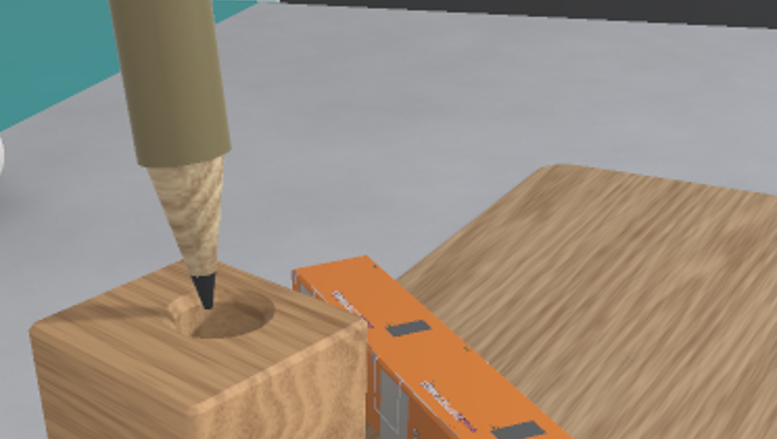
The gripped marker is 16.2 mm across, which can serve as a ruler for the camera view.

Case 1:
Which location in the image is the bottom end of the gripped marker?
(208, 308)
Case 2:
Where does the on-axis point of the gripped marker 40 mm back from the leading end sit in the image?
(171, 76)
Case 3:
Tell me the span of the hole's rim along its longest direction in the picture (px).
92 px
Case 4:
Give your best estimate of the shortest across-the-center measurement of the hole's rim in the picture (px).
41 px
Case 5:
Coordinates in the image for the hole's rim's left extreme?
(172, 315)
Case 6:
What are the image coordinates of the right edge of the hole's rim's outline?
(264, 309)
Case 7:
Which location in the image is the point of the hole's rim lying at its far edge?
(217, 292)
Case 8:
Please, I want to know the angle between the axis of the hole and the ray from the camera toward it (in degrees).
64°
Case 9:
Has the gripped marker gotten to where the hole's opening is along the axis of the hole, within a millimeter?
Yes
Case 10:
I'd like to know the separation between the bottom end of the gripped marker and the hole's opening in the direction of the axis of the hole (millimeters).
1 mm
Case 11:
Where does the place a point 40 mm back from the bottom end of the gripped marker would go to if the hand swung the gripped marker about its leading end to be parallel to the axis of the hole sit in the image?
(192, 79)
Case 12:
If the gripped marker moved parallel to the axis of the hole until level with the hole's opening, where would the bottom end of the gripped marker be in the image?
(208, 311)
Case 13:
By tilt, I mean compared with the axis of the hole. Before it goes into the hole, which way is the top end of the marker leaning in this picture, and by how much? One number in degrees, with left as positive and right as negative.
5°
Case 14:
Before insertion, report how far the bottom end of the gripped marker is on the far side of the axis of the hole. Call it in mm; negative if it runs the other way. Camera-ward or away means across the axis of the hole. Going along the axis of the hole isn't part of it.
1
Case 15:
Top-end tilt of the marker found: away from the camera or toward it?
The top end is tilted 6° away from the camera.
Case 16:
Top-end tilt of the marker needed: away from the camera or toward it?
The top end needs tilting 6° toward the camera.
